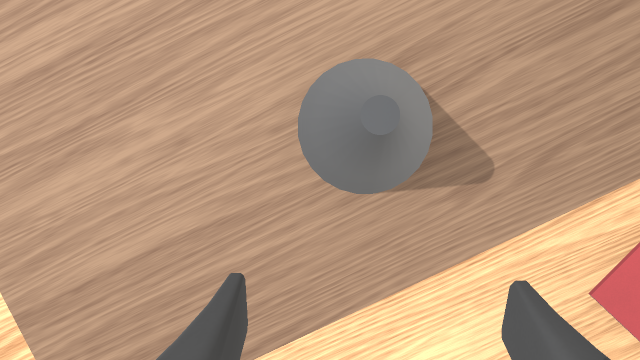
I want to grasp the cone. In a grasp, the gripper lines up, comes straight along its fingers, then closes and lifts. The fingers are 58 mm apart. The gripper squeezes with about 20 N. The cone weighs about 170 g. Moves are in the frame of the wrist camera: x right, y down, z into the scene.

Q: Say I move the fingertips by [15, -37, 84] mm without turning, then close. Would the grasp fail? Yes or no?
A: Yes

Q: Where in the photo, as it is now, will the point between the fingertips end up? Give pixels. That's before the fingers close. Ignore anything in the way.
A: [389, 158]

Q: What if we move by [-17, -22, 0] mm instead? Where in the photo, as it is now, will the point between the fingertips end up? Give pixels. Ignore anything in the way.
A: [299, 208]

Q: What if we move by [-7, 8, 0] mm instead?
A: [342, 341]

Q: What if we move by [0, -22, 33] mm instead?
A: [362, 201]

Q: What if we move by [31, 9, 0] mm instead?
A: [513, 344]
